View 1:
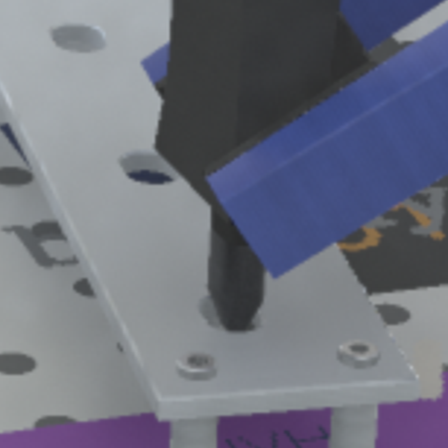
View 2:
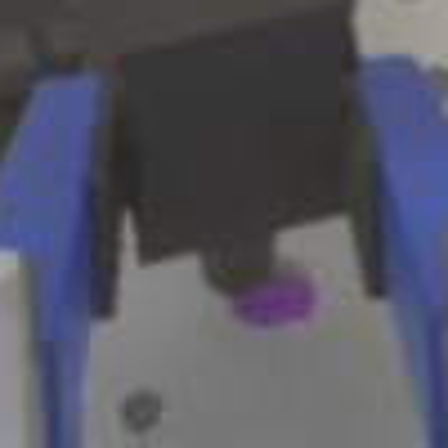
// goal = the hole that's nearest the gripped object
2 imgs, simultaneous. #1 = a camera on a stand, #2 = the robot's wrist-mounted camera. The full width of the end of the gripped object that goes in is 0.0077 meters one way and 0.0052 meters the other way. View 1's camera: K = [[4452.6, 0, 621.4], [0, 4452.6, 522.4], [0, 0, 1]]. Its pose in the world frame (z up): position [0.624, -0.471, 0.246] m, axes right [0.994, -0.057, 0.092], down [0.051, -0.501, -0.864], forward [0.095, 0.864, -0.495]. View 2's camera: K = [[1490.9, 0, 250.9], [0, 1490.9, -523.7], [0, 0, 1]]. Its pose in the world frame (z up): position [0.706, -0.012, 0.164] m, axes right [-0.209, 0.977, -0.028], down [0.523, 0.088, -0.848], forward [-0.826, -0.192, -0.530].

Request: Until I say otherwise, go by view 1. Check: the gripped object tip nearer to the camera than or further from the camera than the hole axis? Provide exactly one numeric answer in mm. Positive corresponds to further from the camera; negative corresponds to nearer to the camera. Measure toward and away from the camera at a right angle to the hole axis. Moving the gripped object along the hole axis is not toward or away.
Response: -3.3
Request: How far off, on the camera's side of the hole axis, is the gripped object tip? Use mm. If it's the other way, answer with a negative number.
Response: 3.3
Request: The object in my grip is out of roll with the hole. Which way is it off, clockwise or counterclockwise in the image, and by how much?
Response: Counterclockwise, by 10°.
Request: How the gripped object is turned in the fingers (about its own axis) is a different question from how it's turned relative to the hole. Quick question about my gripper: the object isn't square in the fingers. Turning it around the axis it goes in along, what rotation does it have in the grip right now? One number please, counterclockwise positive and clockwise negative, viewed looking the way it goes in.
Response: 10°
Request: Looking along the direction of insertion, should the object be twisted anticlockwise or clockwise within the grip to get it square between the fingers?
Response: clockwise
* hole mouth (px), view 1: (231, 312)
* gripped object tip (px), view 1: (233, 325)
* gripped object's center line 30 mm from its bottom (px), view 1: (248, 76)
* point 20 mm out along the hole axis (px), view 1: (240, 149)
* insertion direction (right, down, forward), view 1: [-0.09, 0.86, 0.49]
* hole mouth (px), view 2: (272, 291)
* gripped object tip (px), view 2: (239, 286)
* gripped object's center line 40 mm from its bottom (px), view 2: (224, 23)
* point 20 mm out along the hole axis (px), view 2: (268, 169)
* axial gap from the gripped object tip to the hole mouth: 0.2 mm
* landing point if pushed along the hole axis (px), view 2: (239, 287)
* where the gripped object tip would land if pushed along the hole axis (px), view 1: (233, 326)
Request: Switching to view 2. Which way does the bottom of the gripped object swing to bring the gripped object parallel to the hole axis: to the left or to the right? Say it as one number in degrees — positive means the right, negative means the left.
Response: 0
